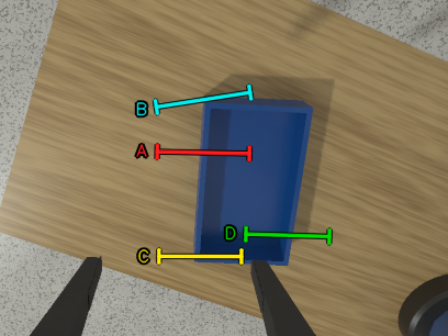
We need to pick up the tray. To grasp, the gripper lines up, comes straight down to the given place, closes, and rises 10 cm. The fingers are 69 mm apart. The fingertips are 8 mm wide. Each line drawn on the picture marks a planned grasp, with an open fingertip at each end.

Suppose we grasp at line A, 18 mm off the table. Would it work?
Yes
